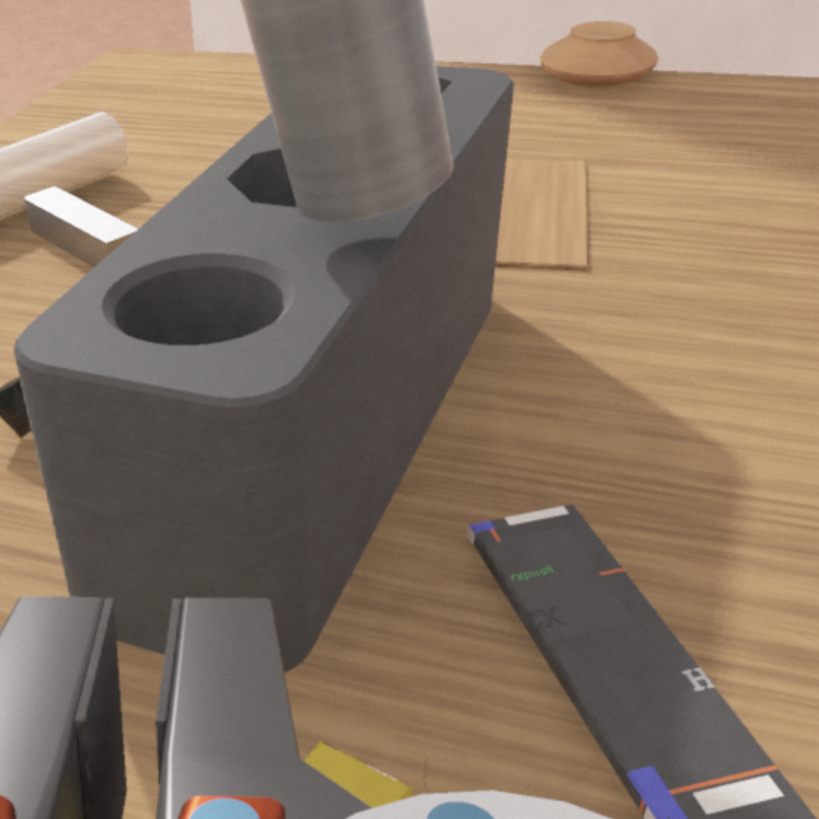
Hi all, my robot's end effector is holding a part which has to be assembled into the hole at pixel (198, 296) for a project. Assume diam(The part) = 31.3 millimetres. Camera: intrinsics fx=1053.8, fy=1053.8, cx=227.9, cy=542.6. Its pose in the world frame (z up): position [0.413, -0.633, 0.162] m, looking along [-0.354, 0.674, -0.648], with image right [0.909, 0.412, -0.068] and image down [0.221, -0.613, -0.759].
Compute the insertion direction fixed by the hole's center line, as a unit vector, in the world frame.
[0.00, 0.00, -1.00]
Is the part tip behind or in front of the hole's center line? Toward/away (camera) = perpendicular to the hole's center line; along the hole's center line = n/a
Behind
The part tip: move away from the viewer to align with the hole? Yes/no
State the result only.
No
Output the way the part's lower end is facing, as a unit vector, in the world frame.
[0.22, 0.07, -0.97]
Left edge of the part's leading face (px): [297, 206]
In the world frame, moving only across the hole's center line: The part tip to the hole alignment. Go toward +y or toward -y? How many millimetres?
32.9 mm -y
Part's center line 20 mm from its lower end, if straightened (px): [376, 79]
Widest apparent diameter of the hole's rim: 172 px
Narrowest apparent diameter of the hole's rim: 81 px
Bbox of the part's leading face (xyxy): [297, 149, 452, 222]
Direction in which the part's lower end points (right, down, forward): [0.30, 0.74, 0.60]
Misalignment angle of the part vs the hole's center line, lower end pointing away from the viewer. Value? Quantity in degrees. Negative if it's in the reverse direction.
-1
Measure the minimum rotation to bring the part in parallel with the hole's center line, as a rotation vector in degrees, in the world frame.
[-4, 13, 0]
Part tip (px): [373, 184]
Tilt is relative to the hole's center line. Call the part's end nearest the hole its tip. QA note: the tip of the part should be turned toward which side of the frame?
Left
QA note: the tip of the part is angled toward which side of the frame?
Right
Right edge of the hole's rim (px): [284, 292]
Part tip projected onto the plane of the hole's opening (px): [372, 239]
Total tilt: 14 degrees
